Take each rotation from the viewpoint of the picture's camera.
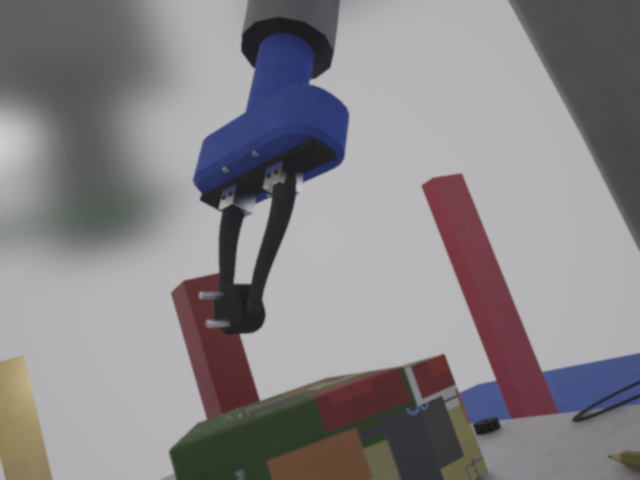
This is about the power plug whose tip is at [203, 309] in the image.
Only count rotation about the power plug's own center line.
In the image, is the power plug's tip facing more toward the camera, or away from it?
toward
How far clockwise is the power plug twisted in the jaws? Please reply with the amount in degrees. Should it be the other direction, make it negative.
-12.7
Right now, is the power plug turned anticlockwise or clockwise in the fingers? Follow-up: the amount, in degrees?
anticlockwise, 12.7 deg
